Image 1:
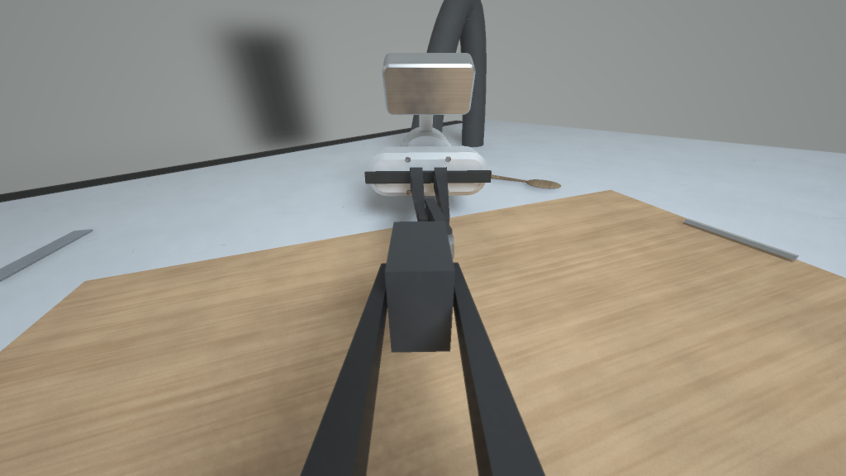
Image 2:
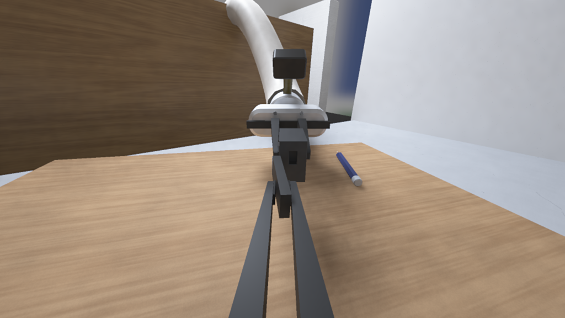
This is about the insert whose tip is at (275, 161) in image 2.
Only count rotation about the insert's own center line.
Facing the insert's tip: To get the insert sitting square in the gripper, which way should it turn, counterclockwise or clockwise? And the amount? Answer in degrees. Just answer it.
3° clockwise
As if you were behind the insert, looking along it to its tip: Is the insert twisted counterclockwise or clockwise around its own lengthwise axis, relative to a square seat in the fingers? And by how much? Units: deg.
3° clockwise
